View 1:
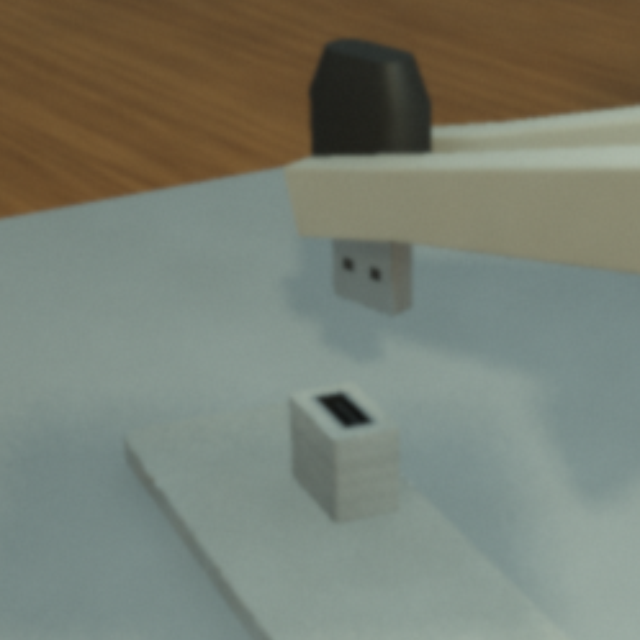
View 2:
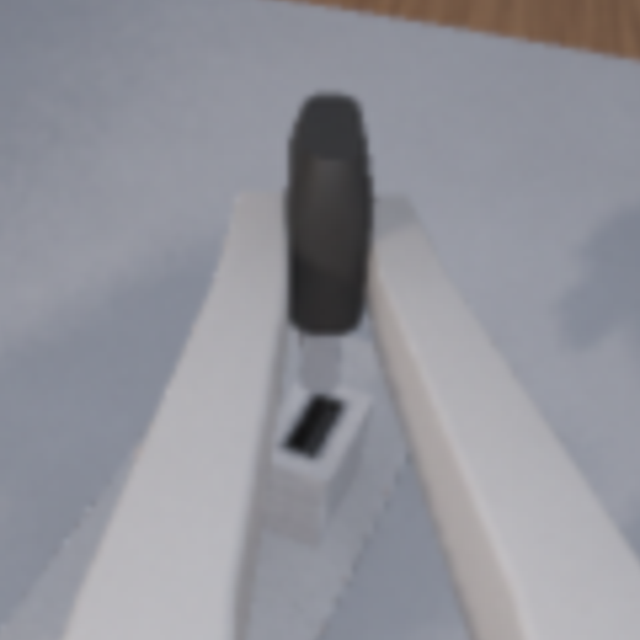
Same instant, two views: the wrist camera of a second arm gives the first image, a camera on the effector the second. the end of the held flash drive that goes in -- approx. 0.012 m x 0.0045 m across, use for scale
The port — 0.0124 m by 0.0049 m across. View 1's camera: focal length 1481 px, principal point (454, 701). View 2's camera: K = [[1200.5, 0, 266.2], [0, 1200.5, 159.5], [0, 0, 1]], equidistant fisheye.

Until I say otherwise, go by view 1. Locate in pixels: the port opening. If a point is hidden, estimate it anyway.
(343, 410)

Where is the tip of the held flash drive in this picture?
(372, 301)

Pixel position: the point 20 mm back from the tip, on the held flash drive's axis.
(370, 166)

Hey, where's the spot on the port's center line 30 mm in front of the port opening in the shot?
(340, 223)

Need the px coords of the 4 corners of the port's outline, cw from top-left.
(314, 397), (342, 392), (373, 422), (345, 428)

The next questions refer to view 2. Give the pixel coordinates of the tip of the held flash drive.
(317, 358)

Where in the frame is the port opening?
(314, 425)

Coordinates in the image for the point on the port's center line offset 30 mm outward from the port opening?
(337, 262)

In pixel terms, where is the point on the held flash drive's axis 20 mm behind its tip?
(326, 236)

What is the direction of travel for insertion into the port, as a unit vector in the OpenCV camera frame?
[-0.07, 0.83, 0.55]

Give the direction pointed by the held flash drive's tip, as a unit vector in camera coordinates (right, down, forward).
[-0.02, 0.82, 0.58]

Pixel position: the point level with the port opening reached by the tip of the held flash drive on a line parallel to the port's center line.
(303, 465)

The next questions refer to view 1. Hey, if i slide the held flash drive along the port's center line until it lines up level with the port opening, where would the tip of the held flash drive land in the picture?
(373, 428)

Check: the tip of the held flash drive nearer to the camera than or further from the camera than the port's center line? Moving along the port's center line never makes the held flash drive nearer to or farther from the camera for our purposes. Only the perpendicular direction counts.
nearer

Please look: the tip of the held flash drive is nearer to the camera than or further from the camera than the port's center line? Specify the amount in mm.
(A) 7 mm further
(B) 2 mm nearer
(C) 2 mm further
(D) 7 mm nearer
D

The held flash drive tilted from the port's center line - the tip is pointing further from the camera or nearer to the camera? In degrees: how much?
3° further

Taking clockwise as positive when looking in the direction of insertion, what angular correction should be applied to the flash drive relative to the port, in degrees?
24°

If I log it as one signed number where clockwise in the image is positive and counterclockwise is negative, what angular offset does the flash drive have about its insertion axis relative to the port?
-24°

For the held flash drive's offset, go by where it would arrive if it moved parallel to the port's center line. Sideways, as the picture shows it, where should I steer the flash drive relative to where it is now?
Further left

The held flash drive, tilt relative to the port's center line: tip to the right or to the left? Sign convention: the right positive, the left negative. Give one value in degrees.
1

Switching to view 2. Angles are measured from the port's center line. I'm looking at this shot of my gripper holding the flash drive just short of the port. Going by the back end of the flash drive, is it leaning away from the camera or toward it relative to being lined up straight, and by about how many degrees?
Toward the camera, 2°
